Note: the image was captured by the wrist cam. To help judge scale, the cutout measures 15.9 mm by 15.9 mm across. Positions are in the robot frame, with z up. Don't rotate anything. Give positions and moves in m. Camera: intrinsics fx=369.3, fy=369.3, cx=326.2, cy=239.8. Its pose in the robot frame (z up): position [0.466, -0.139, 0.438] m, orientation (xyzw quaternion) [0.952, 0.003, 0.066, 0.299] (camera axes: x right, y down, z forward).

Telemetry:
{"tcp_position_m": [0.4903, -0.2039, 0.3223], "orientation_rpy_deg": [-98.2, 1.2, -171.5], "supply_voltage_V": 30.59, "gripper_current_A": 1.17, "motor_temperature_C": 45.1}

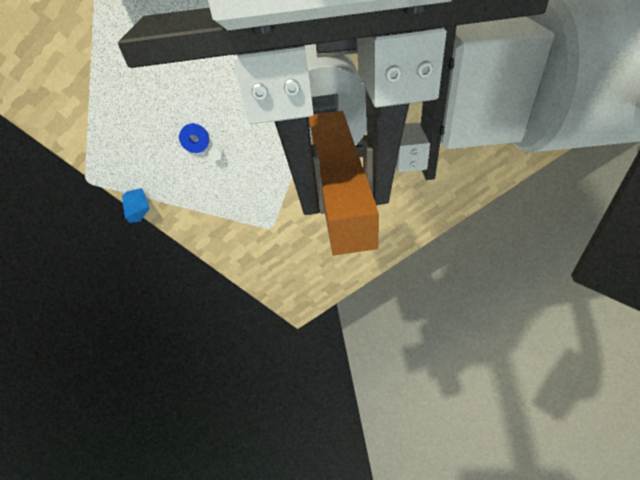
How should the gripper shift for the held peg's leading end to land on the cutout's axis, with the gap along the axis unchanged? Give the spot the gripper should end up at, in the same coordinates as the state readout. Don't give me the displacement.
[0.4904, -0.2039, 0.3223]
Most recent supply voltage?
30.59 V
